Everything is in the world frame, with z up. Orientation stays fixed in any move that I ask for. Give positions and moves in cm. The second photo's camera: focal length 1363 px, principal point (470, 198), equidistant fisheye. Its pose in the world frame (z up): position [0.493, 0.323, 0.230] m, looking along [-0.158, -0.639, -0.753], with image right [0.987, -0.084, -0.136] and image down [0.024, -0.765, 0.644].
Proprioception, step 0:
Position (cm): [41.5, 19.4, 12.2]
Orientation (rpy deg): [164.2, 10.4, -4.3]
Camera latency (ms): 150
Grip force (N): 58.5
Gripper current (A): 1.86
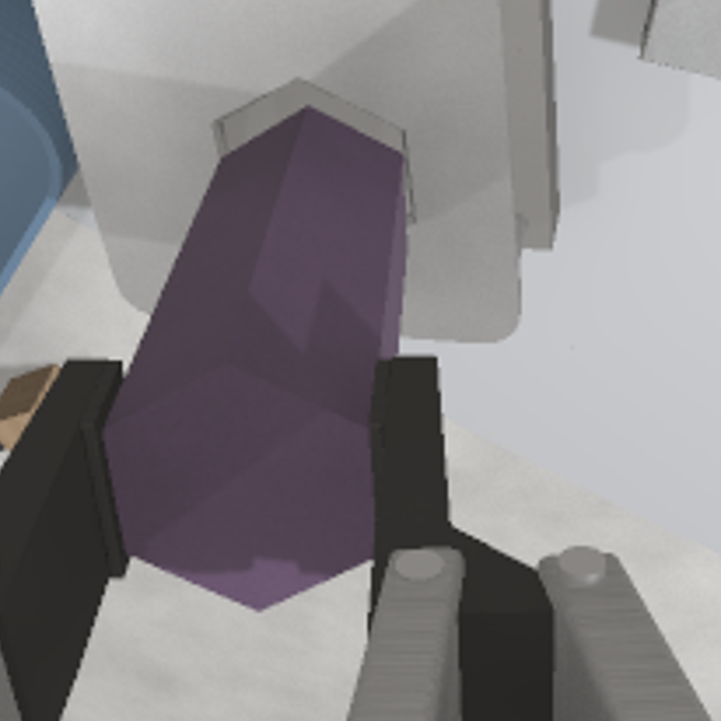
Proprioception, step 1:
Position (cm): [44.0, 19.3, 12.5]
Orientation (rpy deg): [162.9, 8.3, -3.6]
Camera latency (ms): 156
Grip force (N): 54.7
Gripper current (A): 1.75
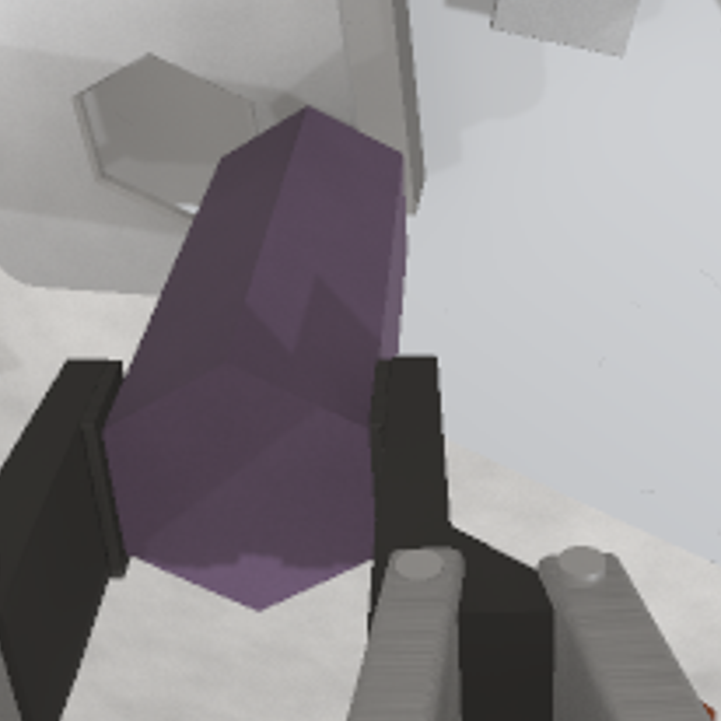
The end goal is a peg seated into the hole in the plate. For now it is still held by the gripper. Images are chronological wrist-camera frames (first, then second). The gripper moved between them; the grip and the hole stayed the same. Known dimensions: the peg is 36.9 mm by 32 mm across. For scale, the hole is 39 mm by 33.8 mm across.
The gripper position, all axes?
[44.0, 19.3, 12.5]
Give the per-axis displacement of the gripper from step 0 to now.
[2.5, -0.1, 0.3]
